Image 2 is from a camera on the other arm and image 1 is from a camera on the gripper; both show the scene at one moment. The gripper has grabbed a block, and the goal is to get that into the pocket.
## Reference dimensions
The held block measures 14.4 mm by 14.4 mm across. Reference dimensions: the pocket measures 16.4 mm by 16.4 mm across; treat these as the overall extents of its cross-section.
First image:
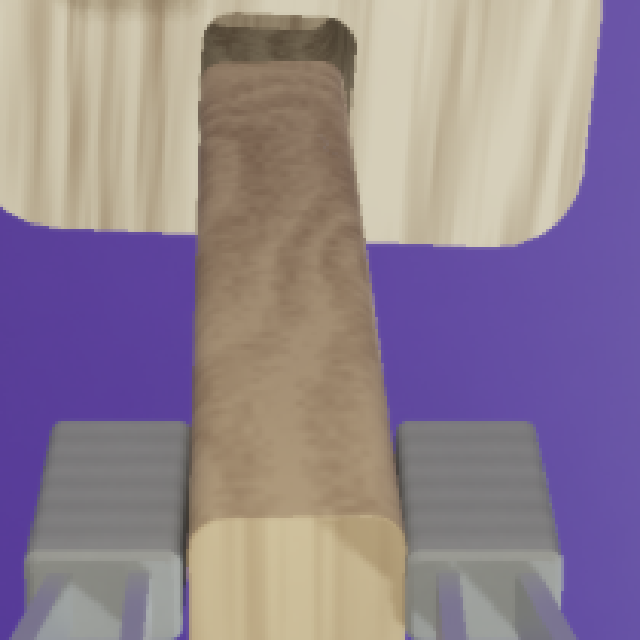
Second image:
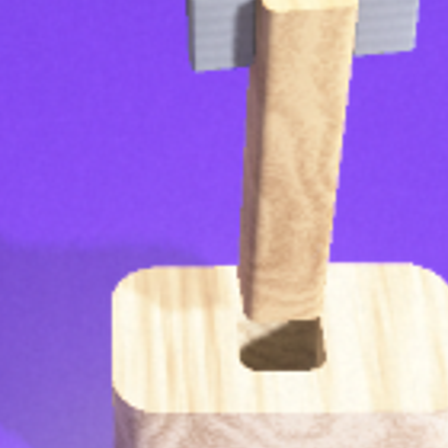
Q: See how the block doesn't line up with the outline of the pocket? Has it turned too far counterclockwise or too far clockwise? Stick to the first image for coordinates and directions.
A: counterclockwise

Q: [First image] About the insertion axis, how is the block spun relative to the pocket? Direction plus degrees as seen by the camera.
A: CCW 4°
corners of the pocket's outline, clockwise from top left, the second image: (234, 306), (319, 305), (328, 370), (239, 371)
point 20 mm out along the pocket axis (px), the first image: (281, 176)
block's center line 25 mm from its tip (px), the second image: (287, 194)
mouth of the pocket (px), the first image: (276, 85)
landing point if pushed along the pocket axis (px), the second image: (275, 333)
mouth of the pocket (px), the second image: (280, 337)

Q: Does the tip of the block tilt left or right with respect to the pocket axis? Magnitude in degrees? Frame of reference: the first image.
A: 0°
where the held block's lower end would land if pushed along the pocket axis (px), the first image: (269, 76)
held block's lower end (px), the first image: (272, 126)
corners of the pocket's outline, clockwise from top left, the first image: (204, 11), (358, 18), (346, 158), (195, 151)
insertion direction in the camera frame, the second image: [0.07, 0.70, 0.71]
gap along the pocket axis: 12 mm
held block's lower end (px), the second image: (279, 292)
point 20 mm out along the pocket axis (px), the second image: (286, 265)
